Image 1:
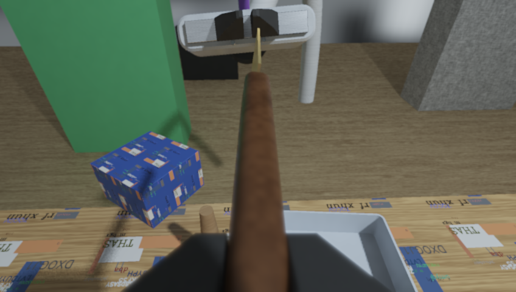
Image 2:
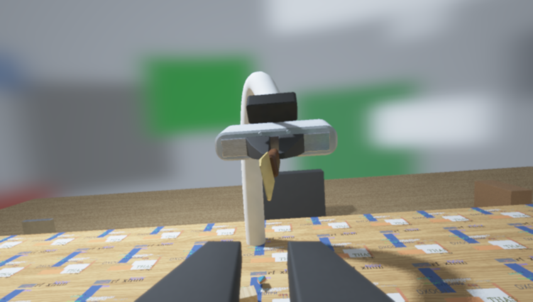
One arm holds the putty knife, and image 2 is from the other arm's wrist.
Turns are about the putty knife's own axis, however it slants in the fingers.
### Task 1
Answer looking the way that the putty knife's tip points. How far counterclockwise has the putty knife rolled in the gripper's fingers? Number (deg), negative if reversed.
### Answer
-9
